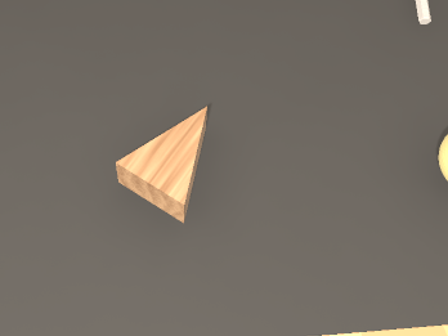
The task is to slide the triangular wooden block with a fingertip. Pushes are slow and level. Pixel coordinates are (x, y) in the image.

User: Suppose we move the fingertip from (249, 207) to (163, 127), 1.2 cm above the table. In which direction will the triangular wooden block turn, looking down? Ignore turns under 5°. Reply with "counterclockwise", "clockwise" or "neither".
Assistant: counterclockwise
